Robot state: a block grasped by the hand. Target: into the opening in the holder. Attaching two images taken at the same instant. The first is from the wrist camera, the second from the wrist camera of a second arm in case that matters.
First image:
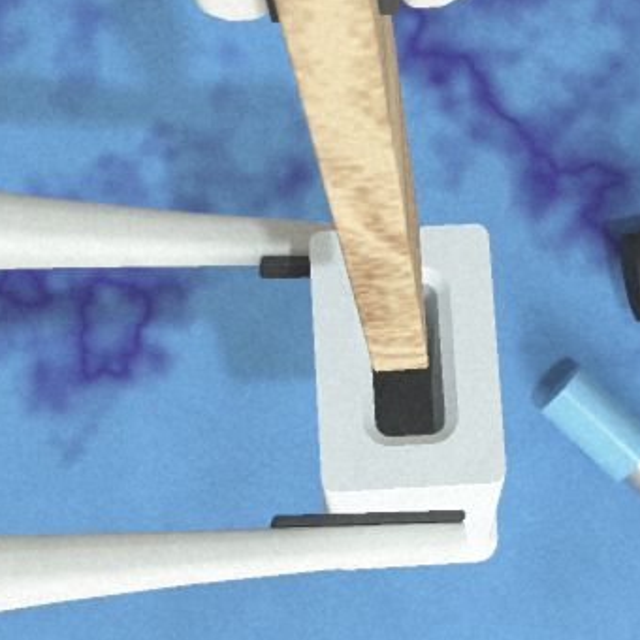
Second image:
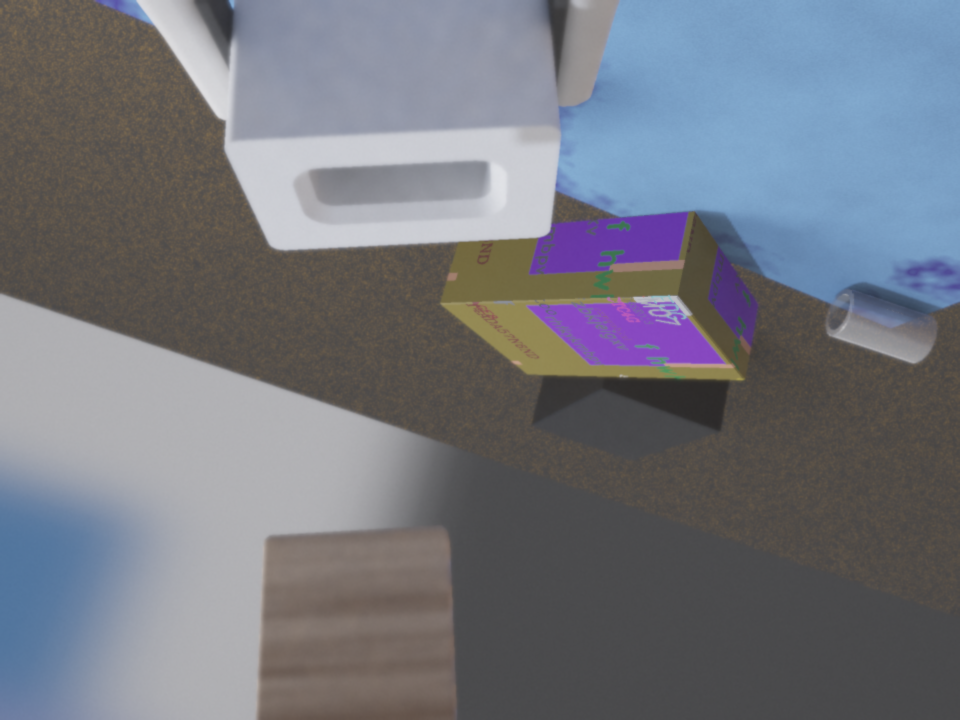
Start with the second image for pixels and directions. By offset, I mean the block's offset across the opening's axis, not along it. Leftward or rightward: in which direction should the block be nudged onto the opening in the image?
Rightward
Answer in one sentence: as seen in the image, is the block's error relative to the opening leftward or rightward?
Its error is leftward.
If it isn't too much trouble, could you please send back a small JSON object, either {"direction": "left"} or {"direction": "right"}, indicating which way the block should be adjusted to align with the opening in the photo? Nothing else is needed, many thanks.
{"direction": "right"}
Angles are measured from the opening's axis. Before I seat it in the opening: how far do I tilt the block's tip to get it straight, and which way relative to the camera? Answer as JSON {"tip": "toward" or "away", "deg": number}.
{"tip": "toward", "deg": 4}
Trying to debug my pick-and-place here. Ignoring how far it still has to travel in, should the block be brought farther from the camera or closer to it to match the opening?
Farther
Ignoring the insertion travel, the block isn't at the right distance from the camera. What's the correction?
Move it farther from the camera.
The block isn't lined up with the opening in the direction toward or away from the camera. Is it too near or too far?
Too near
